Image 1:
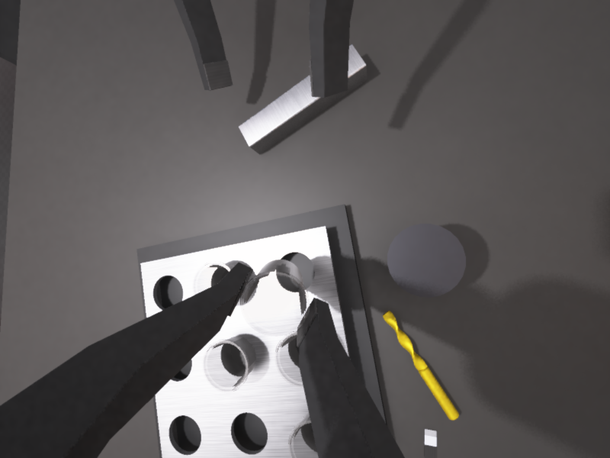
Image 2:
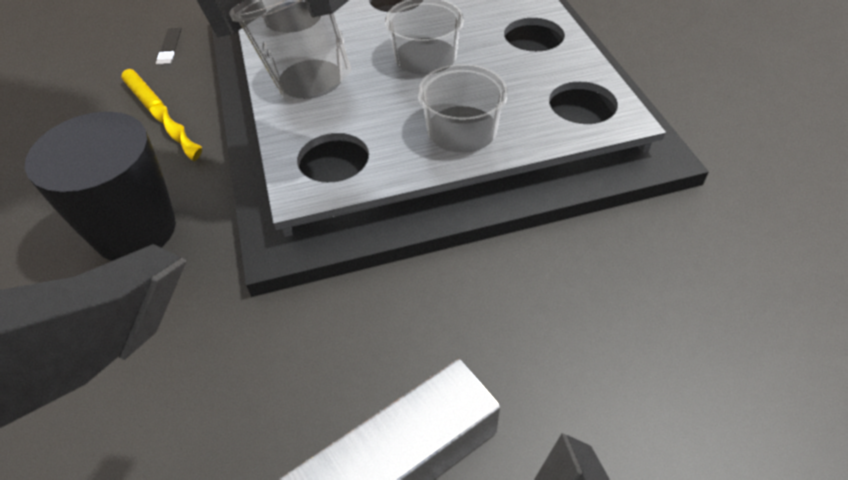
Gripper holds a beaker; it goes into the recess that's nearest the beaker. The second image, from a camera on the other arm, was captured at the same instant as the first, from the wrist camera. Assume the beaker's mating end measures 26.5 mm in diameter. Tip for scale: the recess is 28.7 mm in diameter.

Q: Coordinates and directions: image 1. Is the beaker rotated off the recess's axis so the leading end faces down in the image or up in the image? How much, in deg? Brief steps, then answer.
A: Leading end at (280, 280)
30 mm back along its center line: (275, 303)
If it were straight, that would be at (259, 286)
The difference has a component of 20.5 px down in the image
At about 2.05 px/mm, that's 20.5 / 2.05 = 10.0 mm
Its back end leans asin(10.0 / 30) = 19° that way, so its leading end points up in the image
Answer: Up, 19 deg

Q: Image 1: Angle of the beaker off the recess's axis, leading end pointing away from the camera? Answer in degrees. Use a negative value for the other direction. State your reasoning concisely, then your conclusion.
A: Leading end at (280, 280)
30 mm back along its center line: (275, 303)
If it were straight, that would be at (259, 286)
The difference has a component of 9.3 px toward the camera
At about 1.88 px/mm, that's 9.3 / 1.88 = 4.9 mm
Its back end leans asin(4.9 / 30) = 9° that way, so its leading end points away from the camera
Answer: 9
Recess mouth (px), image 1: (295, 272)
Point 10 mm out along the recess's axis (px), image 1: (290, 273)
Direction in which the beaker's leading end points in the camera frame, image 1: [0.00, -0.22, 0.98]
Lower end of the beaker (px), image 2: (316, 81)
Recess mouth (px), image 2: (333, 156)
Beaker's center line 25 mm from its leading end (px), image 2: (286, 13)
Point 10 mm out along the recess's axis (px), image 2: (329, 137)
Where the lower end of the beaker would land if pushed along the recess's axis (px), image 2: (330, 152)
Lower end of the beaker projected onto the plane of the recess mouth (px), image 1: (296, 275)

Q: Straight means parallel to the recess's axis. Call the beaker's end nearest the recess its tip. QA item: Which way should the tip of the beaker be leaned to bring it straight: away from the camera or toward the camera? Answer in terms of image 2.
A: The tip should be leaned 18° away from the camera.

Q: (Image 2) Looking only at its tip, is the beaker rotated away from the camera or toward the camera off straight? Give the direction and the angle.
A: Toward the camera, 18°
